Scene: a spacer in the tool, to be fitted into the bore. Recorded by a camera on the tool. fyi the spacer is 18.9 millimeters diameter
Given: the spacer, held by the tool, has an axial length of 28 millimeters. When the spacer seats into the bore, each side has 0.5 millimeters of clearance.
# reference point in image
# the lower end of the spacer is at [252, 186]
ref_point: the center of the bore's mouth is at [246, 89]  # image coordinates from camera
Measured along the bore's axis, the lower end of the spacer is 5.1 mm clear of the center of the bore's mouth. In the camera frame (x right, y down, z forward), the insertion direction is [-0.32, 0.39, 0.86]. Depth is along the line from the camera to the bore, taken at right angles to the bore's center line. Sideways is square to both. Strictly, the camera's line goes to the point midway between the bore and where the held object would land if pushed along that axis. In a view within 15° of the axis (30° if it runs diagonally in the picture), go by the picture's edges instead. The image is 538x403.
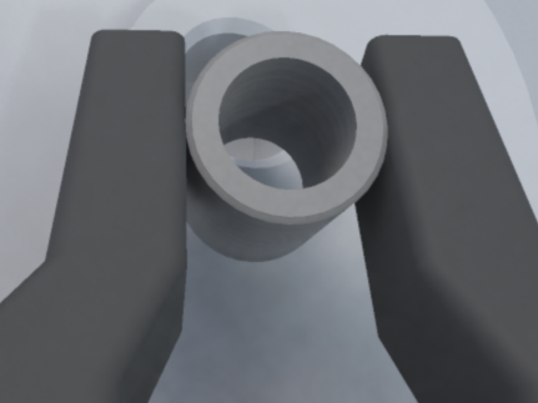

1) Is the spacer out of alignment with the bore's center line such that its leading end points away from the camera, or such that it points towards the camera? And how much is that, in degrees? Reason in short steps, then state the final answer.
If it were straight, the spacer would be seen about 31° from end-on
It's seen about 14° from end-on
Its tail end leans 31 - 14 = 17° towards the camera, so its leading end points away from the camera
So: 17 deg away

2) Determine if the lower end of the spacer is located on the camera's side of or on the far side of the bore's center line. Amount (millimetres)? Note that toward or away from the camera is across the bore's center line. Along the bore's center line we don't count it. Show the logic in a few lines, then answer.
Leading end at [252, 186], bore at [246, 89]
Gap along the axis ≈ 5.1 mm
Pushed straight in, it lands at [236, 198]
Its miss has a component of 78.3 px towards the camera
Scale that way ≈ 6.19 px/mm
Offset = 78.3 / 6.19 = 12.6 mm
So: 12.6 mm to the camera's side

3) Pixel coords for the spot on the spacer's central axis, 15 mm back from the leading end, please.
[268, 156]

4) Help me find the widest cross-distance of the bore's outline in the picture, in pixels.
141

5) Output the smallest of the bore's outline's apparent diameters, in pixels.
115

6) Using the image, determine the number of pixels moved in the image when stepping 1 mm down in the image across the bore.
7.0

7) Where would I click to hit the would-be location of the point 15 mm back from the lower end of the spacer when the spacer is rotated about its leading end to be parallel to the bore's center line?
[308, 146]
